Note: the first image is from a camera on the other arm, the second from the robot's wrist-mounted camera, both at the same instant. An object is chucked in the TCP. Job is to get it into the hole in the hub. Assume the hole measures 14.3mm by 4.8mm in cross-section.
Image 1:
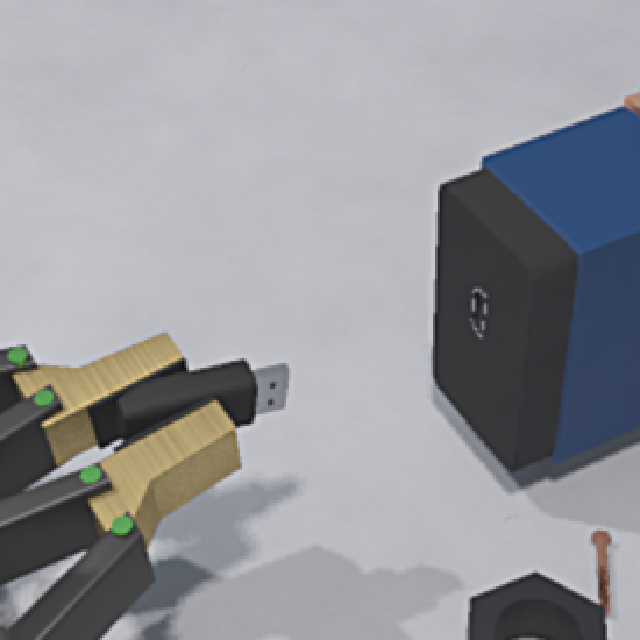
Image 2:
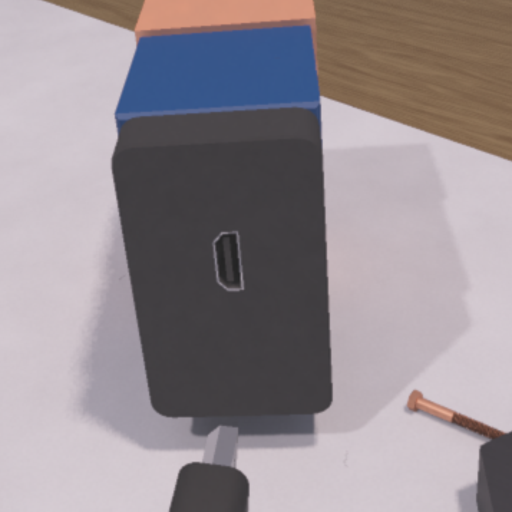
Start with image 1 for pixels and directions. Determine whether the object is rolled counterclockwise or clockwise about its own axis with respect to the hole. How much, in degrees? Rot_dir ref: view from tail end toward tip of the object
Clockwise, 6°
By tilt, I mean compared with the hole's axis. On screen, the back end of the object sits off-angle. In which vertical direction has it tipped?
Up
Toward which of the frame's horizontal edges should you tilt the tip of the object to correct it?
Toward the top edge
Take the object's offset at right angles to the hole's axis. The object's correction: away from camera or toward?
Away from the camera.
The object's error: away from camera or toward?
Toward the camera.
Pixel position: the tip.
(284, 382)
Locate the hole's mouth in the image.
(478, 311)
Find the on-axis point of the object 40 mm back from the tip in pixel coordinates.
(124, 421)
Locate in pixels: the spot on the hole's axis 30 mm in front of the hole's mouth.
(375, 352)
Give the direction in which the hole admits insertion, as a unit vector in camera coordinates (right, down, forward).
[0.90, -0.34, 0.27]
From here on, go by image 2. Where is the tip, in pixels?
(222, 461)
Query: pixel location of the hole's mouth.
(228, 261)
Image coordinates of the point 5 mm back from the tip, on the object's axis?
(217, 486)
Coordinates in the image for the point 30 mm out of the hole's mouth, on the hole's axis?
(222, 361)
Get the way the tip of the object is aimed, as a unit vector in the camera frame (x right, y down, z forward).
[0.17, -0.37, 0.91]
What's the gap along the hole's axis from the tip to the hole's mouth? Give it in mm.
55.6 mm
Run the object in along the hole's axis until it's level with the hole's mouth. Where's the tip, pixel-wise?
(233, 247)
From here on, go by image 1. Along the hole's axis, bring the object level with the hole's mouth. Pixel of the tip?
(482, 304)
